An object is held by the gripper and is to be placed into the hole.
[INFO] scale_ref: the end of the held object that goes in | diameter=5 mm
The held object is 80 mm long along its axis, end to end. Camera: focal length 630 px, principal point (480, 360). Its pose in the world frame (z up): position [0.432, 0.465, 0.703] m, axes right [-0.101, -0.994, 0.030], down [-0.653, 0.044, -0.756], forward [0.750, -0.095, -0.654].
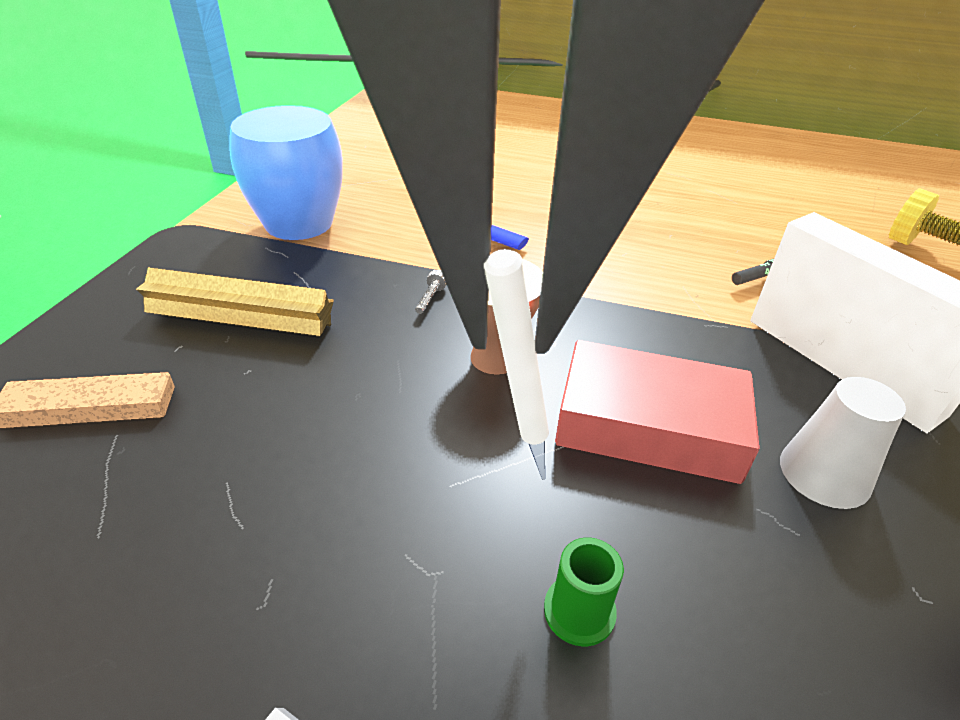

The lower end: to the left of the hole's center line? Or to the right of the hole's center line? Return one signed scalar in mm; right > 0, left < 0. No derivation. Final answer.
-17.3
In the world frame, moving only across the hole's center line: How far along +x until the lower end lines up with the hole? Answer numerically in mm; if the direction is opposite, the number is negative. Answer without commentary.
-22.8
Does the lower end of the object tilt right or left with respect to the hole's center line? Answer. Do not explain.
right
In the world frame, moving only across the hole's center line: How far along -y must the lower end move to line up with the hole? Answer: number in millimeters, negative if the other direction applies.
+9.7
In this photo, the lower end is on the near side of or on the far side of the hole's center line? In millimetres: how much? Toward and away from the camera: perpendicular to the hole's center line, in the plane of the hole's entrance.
17.7 mm to the far side
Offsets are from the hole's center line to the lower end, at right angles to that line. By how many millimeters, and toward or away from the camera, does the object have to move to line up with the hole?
17.7 mm toward the camera.
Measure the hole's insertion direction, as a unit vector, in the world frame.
[0.00, 0.00, -1.00]
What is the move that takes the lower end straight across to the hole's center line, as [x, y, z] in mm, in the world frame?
[-22.8, -9.7, 0.0]
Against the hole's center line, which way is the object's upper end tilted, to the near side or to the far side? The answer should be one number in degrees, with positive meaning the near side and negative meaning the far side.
+10.8
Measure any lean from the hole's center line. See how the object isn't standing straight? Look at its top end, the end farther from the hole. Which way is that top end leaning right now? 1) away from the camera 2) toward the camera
2
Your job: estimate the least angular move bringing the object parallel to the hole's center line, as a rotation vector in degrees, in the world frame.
[12, 7, 0]
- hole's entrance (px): (592, 563)
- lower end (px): (543, 478)
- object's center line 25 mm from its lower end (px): (533, 427)
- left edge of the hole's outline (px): (569, 558)
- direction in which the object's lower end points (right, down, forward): [0.17, 0.65, 0.74]
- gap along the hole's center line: 7.8 mm
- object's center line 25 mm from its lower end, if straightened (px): (552, 416)
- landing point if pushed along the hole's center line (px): (540, 495)
